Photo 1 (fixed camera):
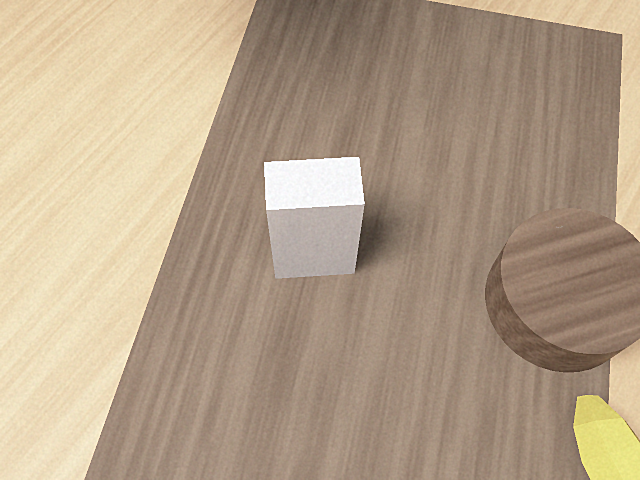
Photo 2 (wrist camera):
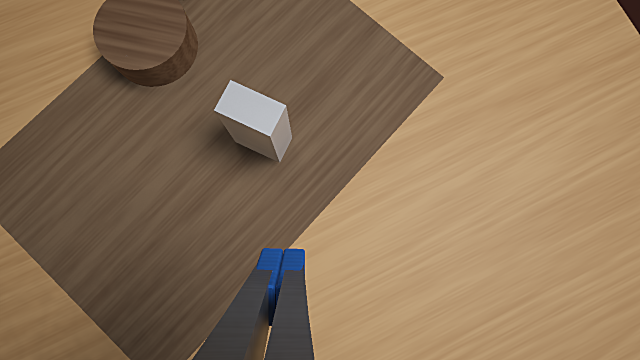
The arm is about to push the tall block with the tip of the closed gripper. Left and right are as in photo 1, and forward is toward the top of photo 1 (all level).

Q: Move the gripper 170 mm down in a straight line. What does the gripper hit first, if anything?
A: The table
